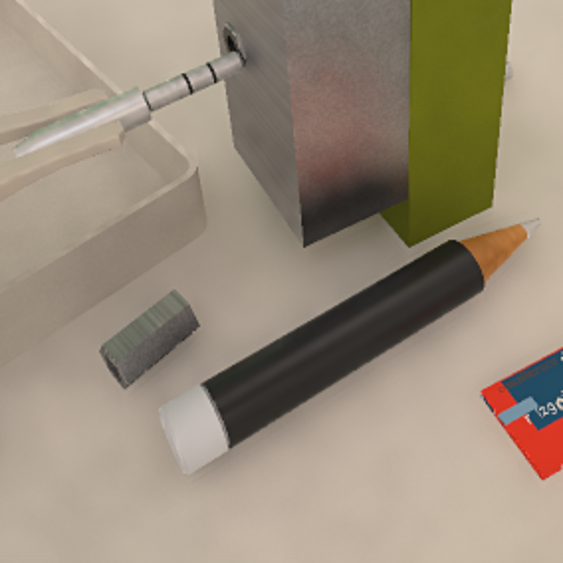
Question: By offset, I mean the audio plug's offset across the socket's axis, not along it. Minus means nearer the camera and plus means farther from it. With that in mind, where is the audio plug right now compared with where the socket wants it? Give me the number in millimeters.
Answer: -5.1 mm
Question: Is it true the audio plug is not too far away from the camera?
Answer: Yes
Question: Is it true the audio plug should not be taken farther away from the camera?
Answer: No
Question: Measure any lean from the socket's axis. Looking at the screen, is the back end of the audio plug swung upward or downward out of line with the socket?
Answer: downward
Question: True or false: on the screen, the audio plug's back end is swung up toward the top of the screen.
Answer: False
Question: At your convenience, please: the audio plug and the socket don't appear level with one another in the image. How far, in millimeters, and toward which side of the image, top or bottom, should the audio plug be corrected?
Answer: Toward the top, 4.3 mm
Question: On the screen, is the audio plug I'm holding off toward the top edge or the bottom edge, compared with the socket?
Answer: bottom
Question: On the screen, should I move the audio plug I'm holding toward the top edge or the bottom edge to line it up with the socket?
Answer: top
